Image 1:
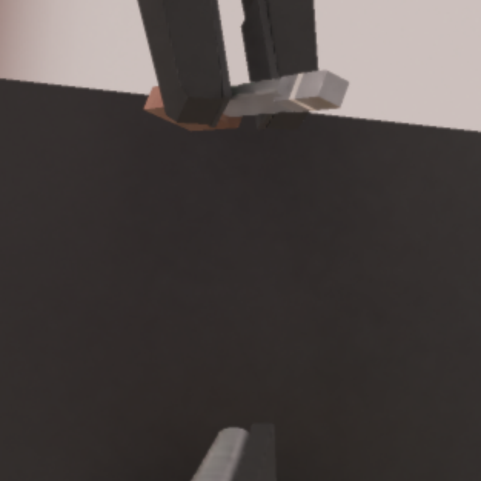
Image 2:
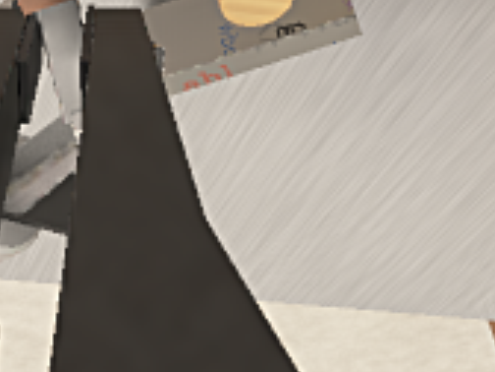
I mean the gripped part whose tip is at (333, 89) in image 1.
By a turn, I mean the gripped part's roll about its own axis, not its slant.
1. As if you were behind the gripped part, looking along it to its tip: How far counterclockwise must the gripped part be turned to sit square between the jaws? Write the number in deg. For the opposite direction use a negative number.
-20
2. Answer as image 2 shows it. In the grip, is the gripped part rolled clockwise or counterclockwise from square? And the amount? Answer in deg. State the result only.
20 deg counterclockwise
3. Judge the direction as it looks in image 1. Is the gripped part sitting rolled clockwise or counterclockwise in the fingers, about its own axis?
clockwise
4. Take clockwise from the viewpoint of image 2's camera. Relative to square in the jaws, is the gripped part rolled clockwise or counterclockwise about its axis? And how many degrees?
20 deg counterclockwise
